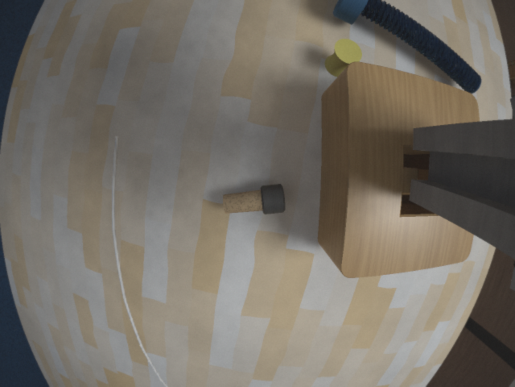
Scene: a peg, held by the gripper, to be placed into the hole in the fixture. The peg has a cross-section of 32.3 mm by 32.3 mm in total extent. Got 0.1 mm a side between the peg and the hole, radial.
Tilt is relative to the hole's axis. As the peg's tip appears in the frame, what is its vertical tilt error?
Tip tilted up
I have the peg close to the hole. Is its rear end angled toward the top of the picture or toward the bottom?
Bottom
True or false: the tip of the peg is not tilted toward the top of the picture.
False
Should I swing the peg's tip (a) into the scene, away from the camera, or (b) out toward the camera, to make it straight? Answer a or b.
b
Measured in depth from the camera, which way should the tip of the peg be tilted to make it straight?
Toward the camera
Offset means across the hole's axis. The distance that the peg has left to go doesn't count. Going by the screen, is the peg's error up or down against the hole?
The error is up on the screen.
